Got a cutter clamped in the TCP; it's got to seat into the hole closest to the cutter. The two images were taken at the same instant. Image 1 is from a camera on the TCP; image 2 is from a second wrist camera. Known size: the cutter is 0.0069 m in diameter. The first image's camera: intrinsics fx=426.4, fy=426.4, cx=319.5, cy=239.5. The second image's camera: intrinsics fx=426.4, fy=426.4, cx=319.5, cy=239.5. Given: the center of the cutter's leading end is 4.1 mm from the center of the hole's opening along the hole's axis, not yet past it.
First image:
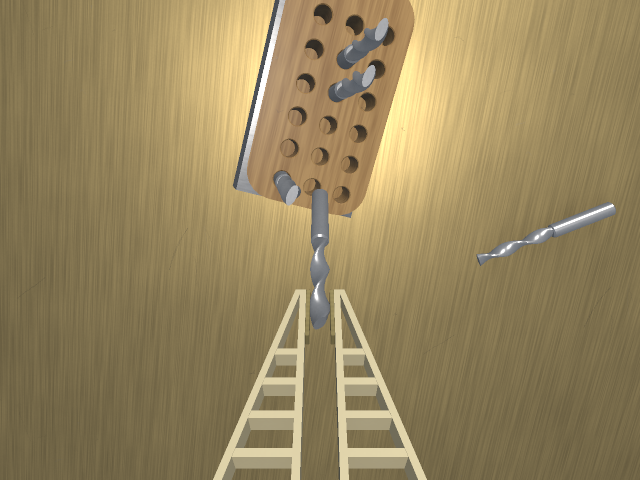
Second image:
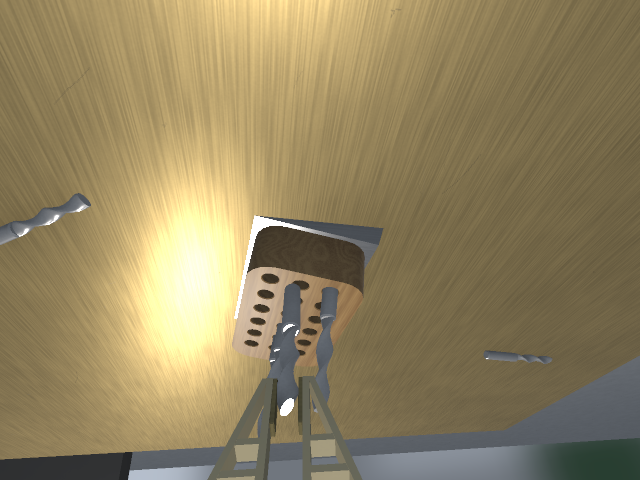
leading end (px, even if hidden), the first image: (319, 194)
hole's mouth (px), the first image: (312, 187)
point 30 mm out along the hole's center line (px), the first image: (322, 196)
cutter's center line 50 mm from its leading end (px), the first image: (319, 280)
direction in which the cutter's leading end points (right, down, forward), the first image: [0.00, -0.66, 0.75]
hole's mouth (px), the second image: (300, 285)
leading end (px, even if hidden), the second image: (292, 289)
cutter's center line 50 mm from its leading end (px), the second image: (289, 365)
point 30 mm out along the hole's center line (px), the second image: (291, 349)
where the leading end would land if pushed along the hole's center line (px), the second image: (293, 281)
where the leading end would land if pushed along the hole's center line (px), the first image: (318, 193)
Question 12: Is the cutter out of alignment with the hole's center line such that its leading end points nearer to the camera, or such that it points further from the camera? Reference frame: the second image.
further
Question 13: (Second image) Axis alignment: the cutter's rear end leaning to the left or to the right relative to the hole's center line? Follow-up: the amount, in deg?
right, 3.5°
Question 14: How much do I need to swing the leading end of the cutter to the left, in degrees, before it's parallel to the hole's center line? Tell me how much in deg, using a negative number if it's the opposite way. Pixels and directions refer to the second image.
-3.5
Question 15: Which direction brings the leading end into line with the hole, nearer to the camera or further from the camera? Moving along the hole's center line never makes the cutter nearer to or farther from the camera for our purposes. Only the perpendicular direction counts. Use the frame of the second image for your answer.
further
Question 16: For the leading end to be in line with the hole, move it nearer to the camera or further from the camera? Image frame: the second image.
further
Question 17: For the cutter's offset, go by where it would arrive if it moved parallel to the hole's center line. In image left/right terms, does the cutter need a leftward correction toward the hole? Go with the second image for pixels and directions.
No
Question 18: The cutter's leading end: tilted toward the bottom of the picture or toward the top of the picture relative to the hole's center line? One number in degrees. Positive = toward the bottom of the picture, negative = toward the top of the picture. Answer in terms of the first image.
-28.1
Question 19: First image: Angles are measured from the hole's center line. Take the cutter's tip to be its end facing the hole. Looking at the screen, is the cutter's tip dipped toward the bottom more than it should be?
No
